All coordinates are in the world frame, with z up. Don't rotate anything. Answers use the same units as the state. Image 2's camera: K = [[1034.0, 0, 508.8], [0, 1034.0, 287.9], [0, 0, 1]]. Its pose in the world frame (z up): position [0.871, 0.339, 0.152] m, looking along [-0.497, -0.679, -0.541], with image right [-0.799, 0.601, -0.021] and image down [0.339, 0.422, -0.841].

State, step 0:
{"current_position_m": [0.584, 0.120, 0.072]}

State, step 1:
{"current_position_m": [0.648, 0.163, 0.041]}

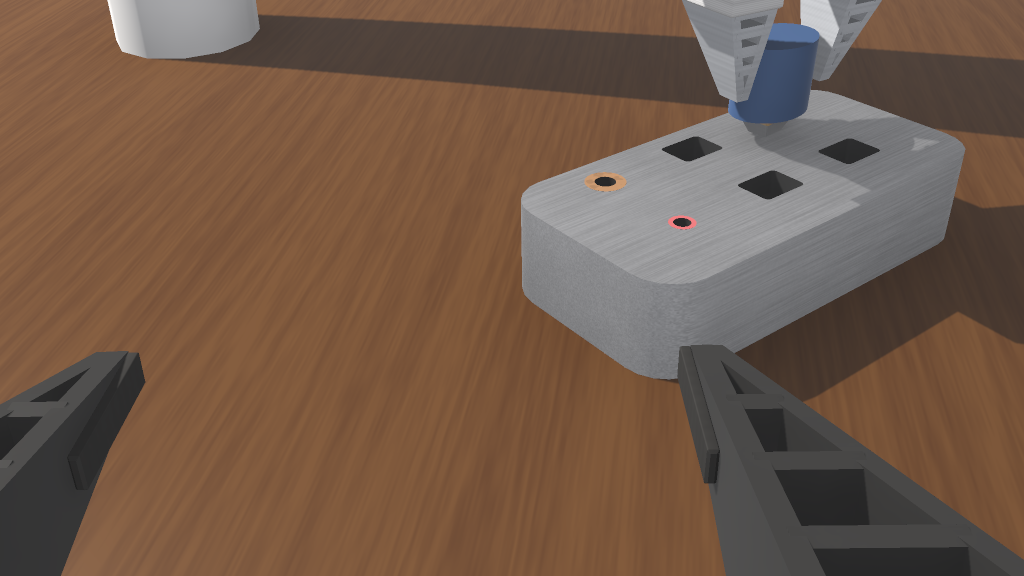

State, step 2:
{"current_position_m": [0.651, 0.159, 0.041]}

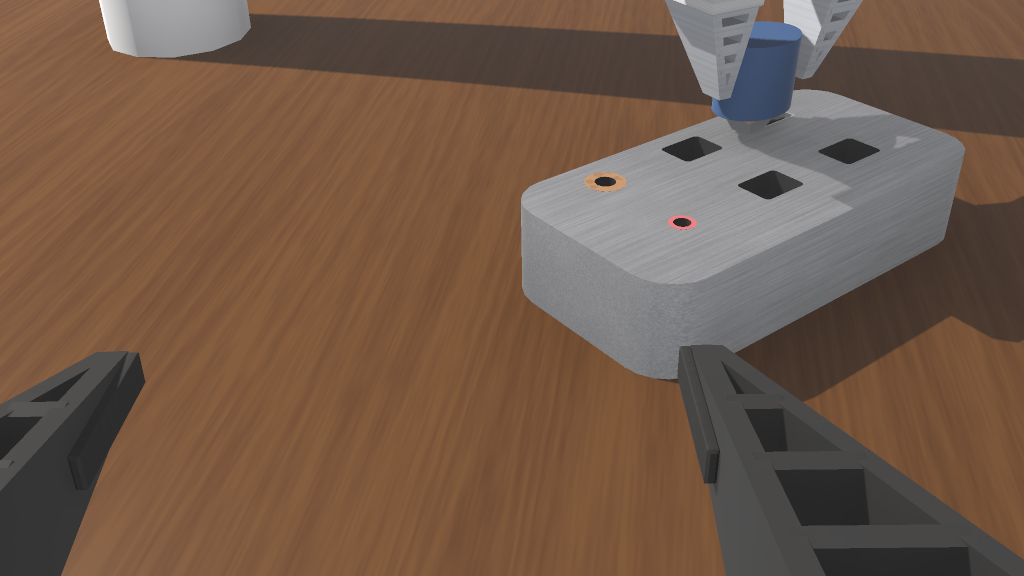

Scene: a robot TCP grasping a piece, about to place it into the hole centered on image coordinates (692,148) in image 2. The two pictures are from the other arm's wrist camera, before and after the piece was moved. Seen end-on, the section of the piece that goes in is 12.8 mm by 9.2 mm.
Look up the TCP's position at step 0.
[0.584, 0.120, 0.072]
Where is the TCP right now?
[0.651, 0.159, 0.041]
